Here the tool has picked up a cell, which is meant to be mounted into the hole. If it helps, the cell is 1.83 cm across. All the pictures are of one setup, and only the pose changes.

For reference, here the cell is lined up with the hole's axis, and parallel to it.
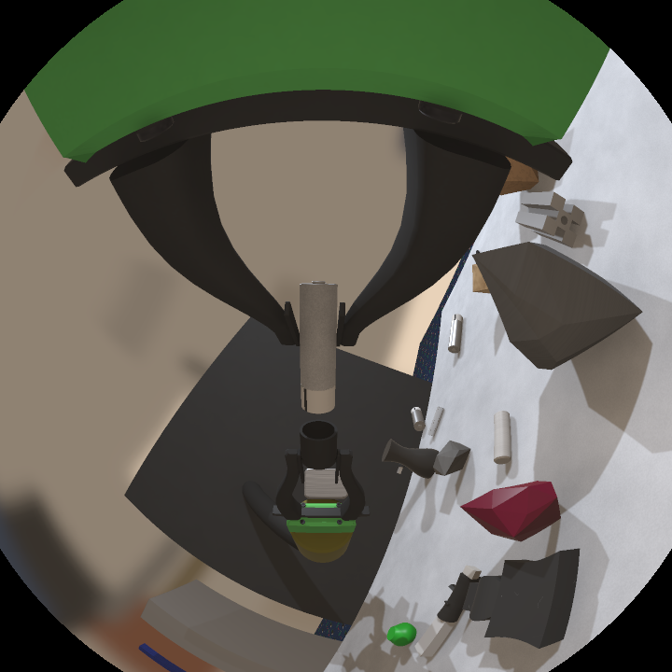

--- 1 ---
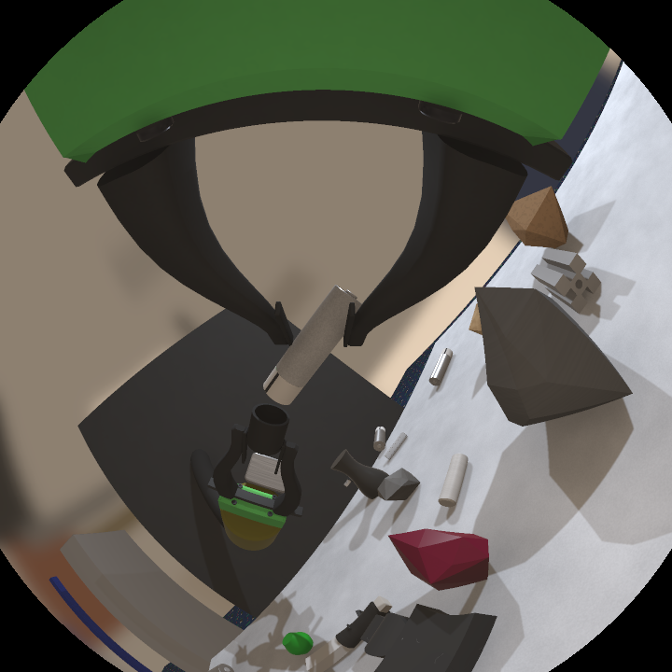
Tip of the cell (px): (277, 393)
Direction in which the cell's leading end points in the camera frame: [-0.60, 0.78, 0.17]

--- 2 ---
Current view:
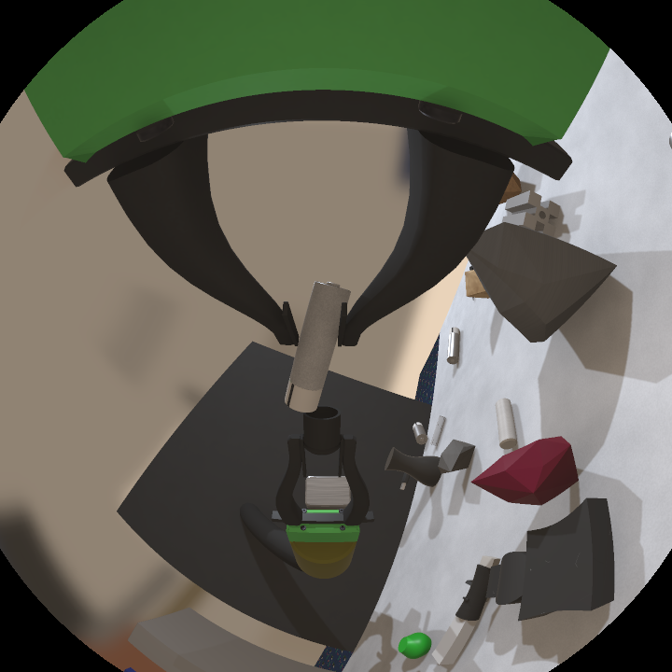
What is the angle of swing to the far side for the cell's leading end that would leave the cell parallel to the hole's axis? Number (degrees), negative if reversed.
-8
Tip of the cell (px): (300, 403)
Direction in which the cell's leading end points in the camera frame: [-0.27, 0.94, 0.20]

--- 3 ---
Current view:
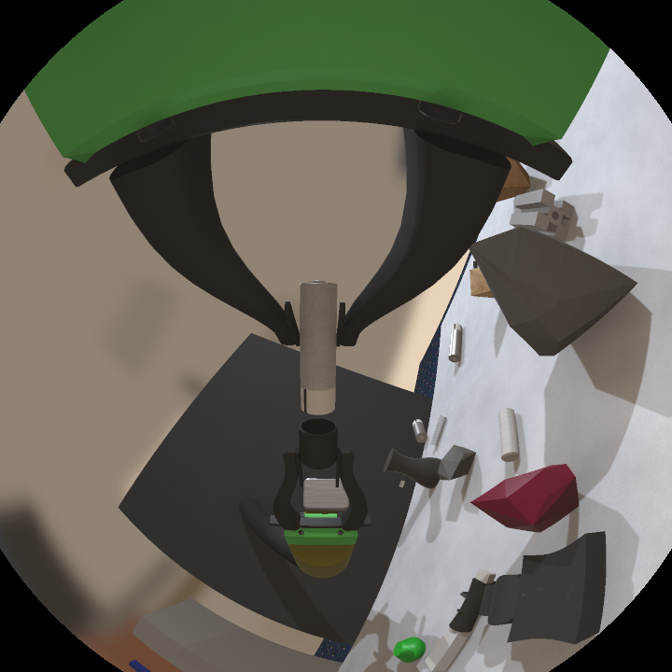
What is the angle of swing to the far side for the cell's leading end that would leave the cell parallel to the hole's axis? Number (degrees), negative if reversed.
-1
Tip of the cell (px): (318, 407)
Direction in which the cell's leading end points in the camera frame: [-0.02, 0.99, 0.15]

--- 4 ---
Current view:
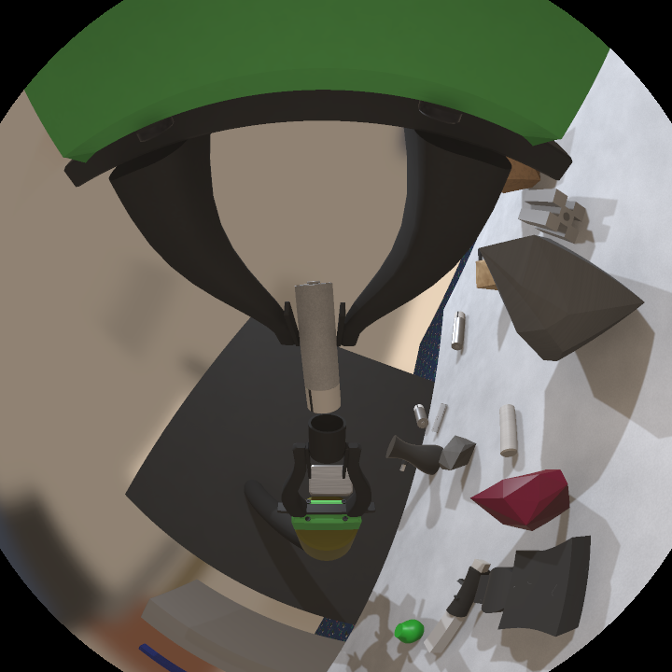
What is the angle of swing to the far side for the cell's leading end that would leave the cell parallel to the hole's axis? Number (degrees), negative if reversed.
0
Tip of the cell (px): (324, 405)
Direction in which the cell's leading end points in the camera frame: [0.07, 0.97, 0.23]

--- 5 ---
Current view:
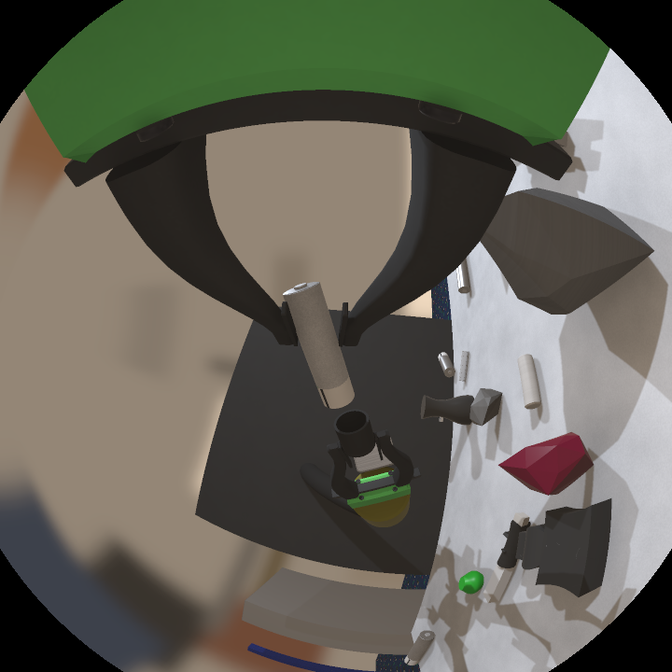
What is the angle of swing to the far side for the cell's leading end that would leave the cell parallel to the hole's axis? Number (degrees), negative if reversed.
0
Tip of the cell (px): (339, 398)
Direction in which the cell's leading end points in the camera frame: [0.28, 0.89, 0.37]

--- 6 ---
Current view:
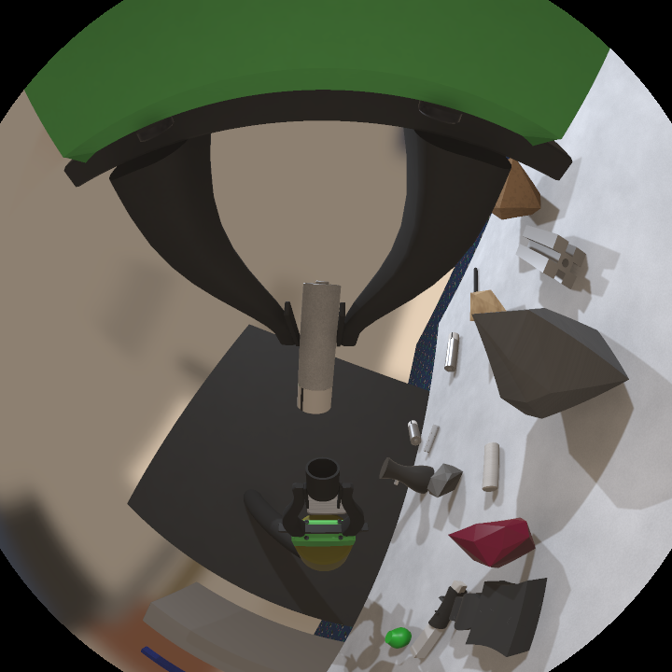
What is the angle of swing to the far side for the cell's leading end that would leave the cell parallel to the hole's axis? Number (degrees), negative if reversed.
1
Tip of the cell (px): (313, 406)
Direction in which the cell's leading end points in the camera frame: [-0.08, 0.98, 0.21]

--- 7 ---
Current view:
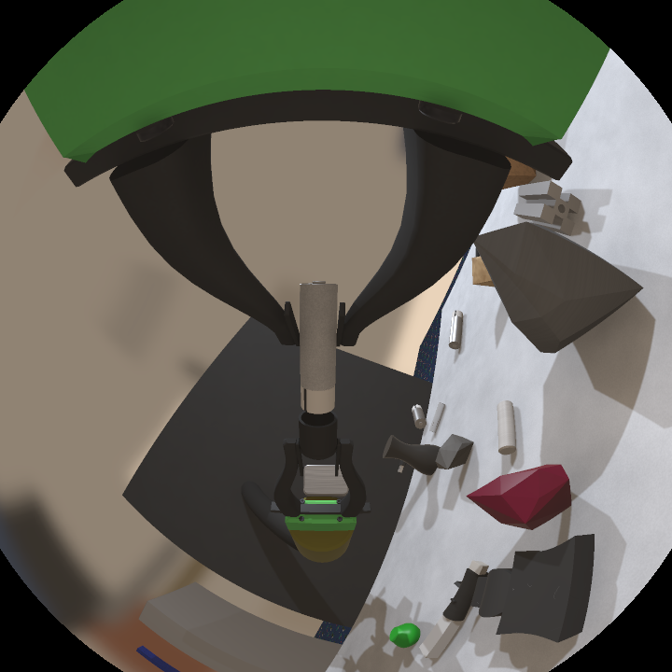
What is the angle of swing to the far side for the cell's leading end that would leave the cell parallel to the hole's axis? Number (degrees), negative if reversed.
0
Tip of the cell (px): (317, 406)
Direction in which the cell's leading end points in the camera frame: [-0.02, 0.98, 0.21]
